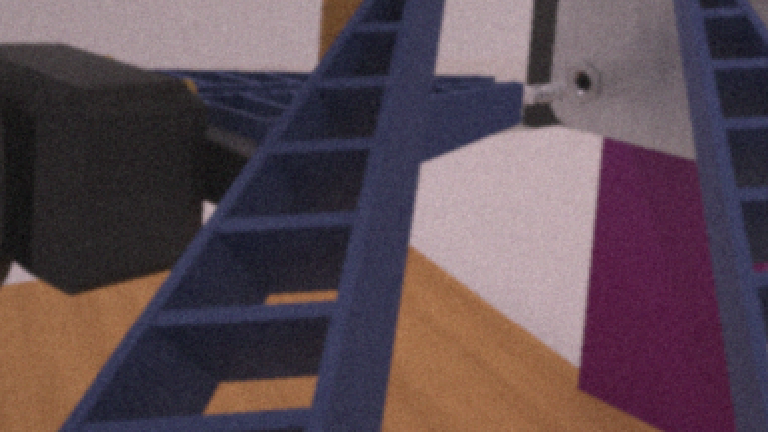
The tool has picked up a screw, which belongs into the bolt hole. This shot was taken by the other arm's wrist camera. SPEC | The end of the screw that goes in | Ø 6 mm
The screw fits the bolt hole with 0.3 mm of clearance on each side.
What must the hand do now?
Shift the screw 2.4 mm toward the top of the picture. Then slide it straight in.
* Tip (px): [561, 91]
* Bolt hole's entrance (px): [581, 82]
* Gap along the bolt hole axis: 11.1 mm
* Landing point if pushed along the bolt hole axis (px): [581, 88]
